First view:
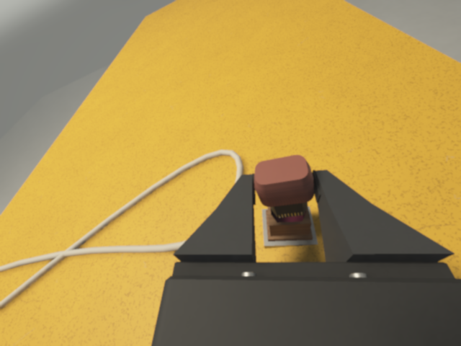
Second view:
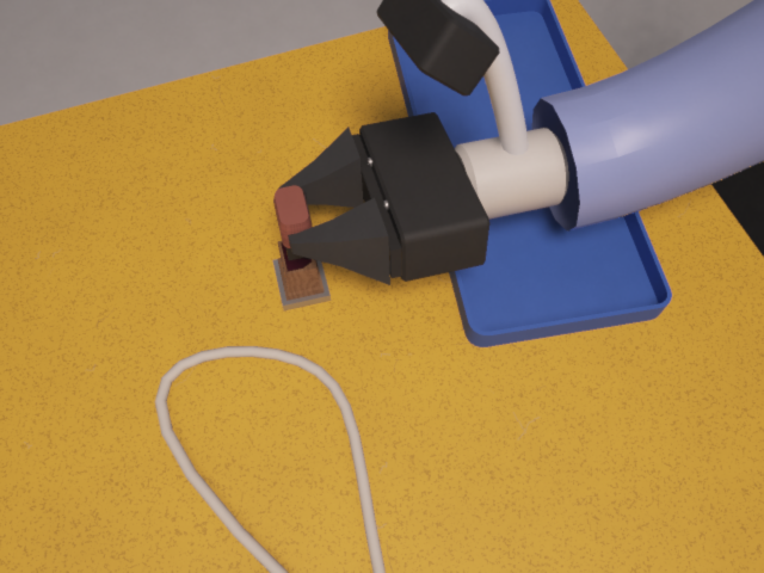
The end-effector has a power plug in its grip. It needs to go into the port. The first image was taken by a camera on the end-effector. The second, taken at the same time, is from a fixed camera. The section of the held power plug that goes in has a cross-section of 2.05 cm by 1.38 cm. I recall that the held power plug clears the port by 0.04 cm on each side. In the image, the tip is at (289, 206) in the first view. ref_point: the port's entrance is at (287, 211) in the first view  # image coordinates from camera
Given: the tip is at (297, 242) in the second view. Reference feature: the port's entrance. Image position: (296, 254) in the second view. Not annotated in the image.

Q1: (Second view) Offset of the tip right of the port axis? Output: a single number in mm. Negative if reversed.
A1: 2

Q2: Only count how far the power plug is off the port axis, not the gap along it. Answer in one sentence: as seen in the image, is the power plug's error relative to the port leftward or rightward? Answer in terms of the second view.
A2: Its error is rightward.

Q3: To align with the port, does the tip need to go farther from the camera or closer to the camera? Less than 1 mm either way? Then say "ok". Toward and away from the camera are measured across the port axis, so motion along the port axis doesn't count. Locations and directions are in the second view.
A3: ok

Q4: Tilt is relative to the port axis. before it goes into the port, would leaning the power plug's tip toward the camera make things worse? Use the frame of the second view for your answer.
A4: no

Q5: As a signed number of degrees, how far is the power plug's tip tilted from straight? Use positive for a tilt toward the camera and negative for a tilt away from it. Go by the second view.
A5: -7.4°

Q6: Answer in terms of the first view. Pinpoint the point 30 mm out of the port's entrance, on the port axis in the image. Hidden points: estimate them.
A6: (288, 183)

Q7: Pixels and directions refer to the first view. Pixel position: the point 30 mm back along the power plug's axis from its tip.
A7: (281, 176)

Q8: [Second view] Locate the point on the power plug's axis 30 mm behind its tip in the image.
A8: (292, 211)

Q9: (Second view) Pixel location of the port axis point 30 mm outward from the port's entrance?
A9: (290, 218)

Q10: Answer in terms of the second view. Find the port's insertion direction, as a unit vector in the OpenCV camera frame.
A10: [0.02, 0.60, 0.80]

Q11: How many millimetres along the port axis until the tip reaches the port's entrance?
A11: 9 mm

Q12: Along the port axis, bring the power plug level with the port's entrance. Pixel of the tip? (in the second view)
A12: (299, 253)

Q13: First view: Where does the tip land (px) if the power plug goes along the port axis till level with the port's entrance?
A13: (288, 213)
